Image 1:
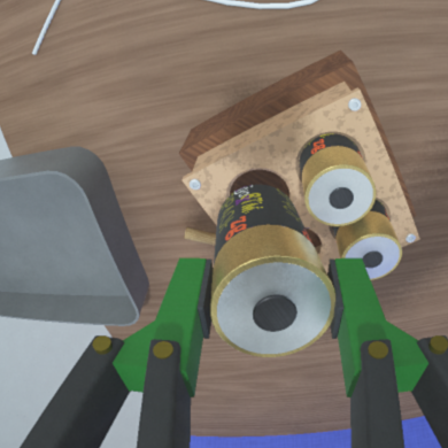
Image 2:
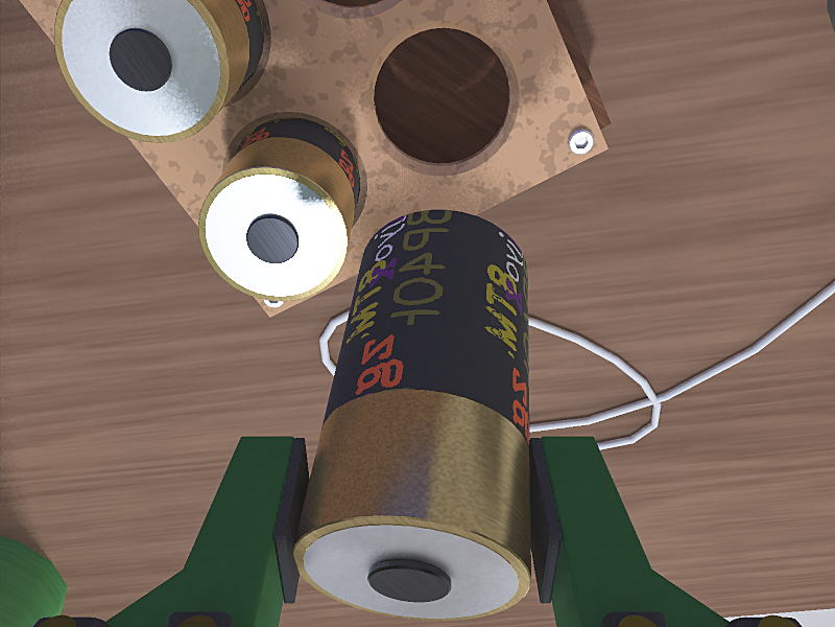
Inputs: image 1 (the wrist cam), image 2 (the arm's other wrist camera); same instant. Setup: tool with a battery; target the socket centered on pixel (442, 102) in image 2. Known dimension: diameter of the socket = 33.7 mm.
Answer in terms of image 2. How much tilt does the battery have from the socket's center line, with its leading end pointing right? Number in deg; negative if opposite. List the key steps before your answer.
Leading end at x=443, y=275
50 mm back along its center line: x=418, y=504
If it were straight, that would be at x=455, y=451
The difference has a component of 44.2 px left
At about 6.99 px/mm, that's 44.2 / 6.99 = 6.3 mm
Its back end leans asin(6.3 / 50) = 7° that way, so its leading end points right
Answer: 7

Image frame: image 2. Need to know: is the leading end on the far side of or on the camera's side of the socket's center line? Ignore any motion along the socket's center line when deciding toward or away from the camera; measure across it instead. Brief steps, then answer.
Image 2: leading end at x=443, y=275, socket at x=442, y=102
Image 1: leading end at x=257, y=223, socket at x=259, y=198
Let g be the gap along the axis, d the offset away from image 2's camera, and s the offset to the right in image 2
s ≈ -2.8 mm
In image 2 it looks 32.5 mm out along the axis: 0.26 g + 0.96 d + 0.03 s = 32.5
In image 1 it looks 10.2 mm out along the axis: 0.54 g - 0.83 d + 0.13 s = 10.2
Solving: g = 50.6 mm, d = 20.2 mm
Answer: Far side

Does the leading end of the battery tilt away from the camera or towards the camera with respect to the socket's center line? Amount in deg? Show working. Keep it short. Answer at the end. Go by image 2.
Leading end at x=443, y=275
50 mm back along its center line: x=418, y=504
If it were straight, that would be at x=455, y=451
The difference has a component of 58.5 px away from the camera
At about 5.05 px/mm, that's 58.5 / 5.05 = 11.6 mm
Its back end leans asin(11.6 / 50) = 13° that way, so its leading end points towards the camera
Answer: 13° towards
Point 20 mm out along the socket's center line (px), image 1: x=258, y=219
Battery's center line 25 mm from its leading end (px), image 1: x=262, y=250
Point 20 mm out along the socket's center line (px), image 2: x=444, y=127
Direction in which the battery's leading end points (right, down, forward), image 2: [0.10, -0.72, 0.69]
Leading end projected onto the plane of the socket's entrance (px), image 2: x=437, y=181
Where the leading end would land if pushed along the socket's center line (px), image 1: x=260, y=165
